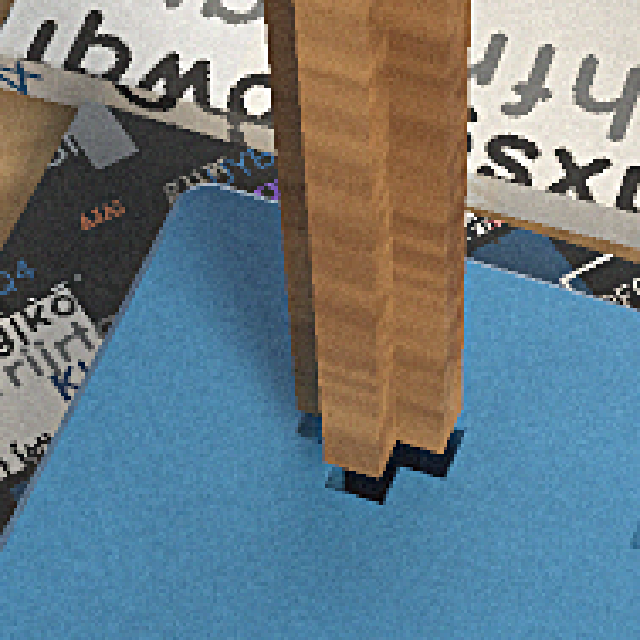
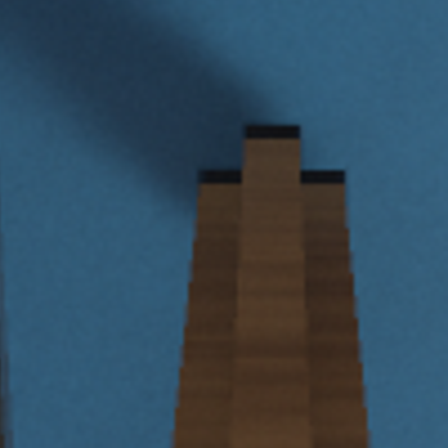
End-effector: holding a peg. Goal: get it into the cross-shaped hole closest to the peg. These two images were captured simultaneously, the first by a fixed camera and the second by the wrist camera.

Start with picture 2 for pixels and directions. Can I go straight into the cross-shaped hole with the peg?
Yes. It's lined up and straight, so push it straight in.
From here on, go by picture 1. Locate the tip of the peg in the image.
(379, 408)
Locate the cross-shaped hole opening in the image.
(380, 430)
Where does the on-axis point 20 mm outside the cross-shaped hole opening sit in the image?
(377, 310)
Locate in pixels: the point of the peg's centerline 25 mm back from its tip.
(374, 249)
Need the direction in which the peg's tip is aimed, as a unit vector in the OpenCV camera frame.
[-0.05, 0.50, 0.87]
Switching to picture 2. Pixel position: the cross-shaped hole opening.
(272, 196)
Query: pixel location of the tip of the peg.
(271, 209)
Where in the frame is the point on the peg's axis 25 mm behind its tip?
(271, 292)
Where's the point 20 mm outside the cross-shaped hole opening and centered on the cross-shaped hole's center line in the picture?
(272, 259)
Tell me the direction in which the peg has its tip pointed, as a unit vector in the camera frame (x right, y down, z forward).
[0.00, -0.44, 0.90]
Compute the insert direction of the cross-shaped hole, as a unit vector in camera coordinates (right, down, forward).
[0.00, -0.44, 0.90]
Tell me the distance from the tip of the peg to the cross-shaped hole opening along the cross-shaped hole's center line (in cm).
0.40
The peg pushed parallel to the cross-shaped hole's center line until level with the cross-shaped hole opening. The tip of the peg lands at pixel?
(271, 197)
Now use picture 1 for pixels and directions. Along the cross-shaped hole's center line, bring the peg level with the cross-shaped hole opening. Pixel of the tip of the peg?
(379, 431)
